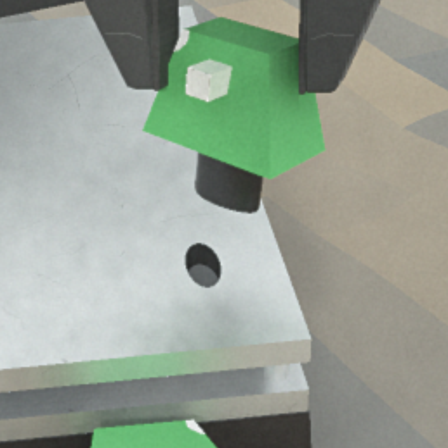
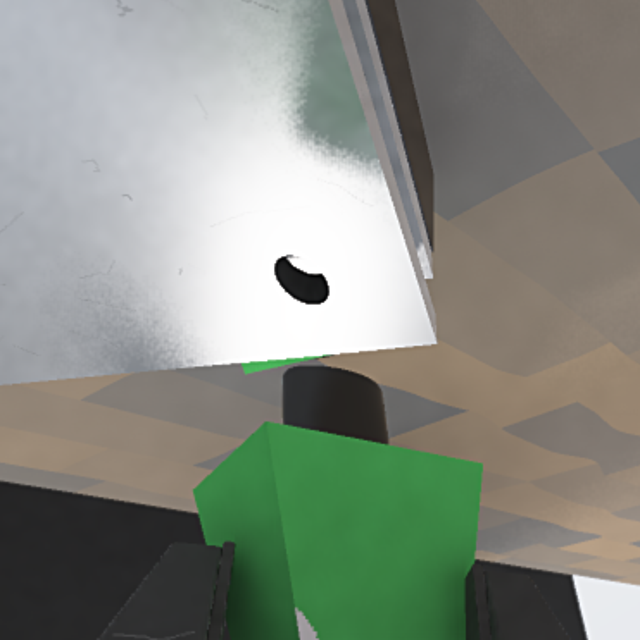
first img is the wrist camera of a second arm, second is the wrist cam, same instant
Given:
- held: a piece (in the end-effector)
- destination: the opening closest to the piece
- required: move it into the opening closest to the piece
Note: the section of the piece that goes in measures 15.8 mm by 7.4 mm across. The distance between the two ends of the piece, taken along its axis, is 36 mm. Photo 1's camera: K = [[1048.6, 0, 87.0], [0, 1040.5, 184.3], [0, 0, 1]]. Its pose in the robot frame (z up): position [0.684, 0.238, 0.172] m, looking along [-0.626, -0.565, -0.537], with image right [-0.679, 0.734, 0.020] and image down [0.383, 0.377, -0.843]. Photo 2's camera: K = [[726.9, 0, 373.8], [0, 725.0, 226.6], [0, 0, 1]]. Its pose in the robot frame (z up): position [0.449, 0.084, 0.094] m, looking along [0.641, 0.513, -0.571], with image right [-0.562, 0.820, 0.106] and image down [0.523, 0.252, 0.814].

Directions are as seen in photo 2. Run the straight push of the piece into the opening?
No. Tilt the piece's rear end 5° to the left and 8° away from the viewer, pivoting on its tip. Turn it 44° clockwise, as seen from its rear end. Move the piece 5.0 mm to the left and 1.2 mm away from the viewer. Then push it straight in.
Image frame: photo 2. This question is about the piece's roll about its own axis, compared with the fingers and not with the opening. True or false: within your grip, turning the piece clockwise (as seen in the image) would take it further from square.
True
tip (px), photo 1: (226, 200)
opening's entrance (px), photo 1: (202, 264)
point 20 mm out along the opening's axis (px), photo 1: (201, 188)
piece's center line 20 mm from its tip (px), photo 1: (235, 111)
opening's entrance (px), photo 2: (302, 281)
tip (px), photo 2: (333, 381)
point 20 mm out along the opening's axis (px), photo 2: (296, 408)
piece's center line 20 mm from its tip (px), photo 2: (344, 527)
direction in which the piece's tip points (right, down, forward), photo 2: [-0.11, -0.74, 0.66]
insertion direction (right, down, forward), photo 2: [-0.01, -0.83, 0.56]
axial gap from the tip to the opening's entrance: 16.5 mm
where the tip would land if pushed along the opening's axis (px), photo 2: (335, 278)
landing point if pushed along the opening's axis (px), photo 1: (226, 262)
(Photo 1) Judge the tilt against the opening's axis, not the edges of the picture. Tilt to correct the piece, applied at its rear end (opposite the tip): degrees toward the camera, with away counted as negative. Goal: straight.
7°
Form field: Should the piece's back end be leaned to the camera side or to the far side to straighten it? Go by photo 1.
The back end should be leaned 7° to the camera side.
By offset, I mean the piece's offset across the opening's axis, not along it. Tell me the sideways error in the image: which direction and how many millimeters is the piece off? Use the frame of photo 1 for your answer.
Right, 5.1 mm
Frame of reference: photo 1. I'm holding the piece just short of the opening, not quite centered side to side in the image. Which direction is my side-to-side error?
Rightward.
